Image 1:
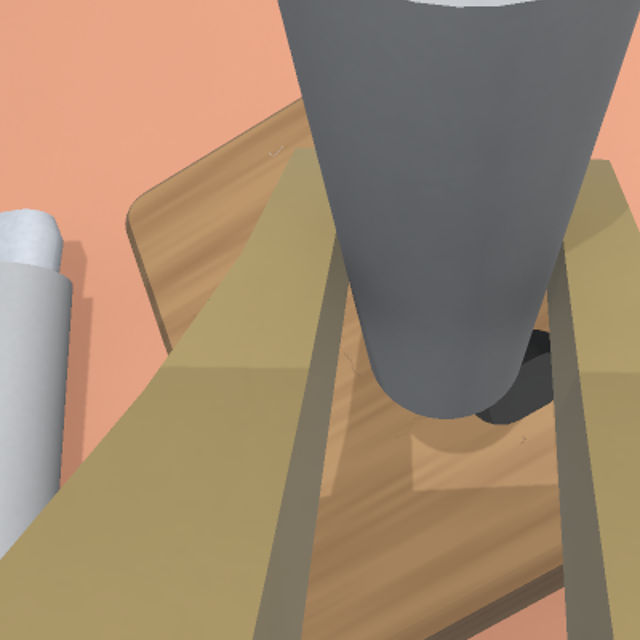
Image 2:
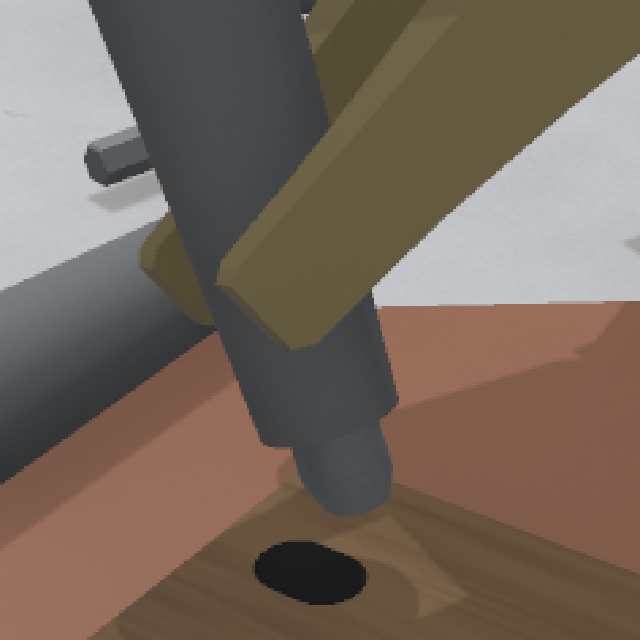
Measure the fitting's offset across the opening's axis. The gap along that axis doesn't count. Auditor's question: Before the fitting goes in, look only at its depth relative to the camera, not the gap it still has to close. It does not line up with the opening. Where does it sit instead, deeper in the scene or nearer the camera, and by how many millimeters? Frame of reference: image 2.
Nearer the camera, 2.2 mm

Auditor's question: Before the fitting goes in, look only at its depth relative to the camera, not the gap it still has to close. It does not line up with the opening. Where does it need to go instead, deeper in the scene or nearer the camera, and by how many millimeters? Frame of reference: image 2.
Deeper in the scene, 2.2 mm

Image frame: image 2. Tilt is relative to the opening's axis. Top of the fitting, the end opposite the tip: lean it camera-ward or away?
Camera-ward

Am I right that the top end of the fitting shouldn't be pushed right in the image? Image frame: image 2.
No

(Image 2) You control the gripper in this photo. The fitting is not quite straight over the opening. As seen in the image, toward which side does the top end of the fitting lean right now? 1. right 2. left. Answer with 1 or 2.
2

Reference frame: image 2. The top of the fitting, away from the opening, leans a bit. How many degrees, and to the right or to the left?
14.9° to the left

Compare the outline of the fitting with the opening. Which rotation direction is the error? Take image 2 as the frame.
Clockwise

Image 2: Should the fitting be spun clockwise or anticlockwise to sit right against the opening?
anticlockwise

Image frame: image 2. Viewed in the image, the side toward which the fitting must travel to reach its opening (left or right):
Left
